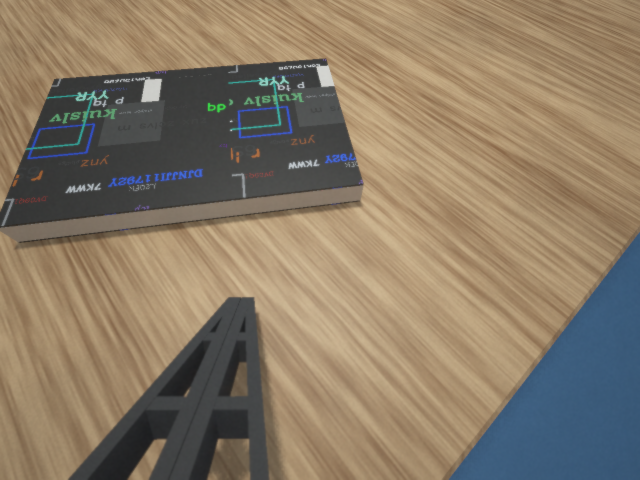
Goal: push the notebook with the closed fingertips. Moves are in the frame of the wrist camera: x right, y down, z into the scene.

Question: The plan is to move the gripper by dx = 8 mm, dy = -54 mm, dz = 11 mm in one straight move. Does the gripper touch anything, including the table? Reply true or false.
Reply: false
